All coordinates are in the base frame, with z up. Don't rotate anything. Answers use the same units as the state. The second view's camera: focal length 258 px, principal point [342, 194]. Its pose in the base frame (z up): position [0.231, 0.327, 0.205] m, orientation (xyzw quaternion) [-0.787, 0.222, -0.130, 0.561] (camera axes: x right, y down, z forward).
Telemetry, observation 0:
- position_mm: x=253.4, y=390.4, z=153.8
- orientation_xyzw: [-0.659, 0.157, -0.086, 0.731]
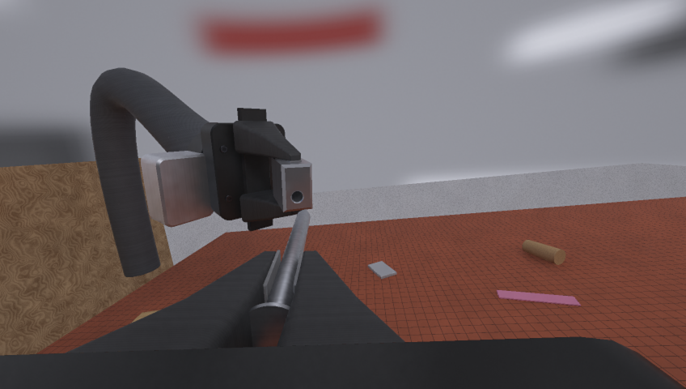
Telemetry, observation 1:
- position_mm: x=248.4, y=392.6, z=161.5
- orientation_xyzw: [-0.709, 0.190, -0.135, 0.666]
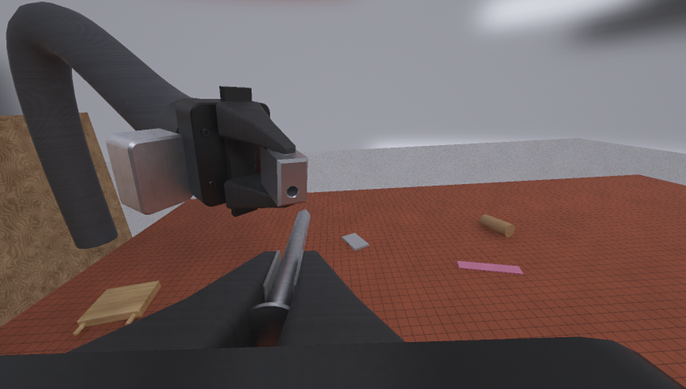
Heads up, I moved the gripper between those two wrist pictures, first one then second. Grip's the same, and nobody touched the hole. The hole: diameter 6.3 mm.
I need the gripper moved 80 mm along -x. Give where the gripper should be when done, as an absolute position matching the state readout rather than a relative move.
x=168.4, y=392.6, z=161.5
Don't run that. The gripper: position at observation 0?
x=253.4, y=390.4, z=153.8
